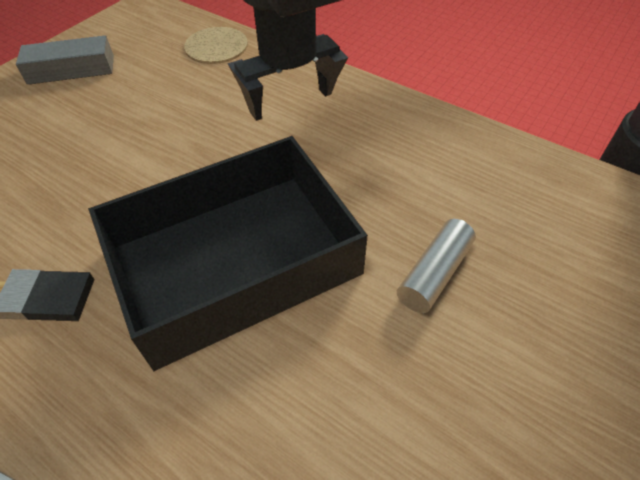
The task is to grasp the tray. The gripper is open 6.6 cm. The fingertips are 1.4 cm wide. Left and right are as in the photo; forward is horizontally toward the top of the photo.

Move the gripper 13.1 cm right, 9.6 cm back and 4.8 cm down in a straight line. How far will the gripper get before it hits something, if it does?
All the way
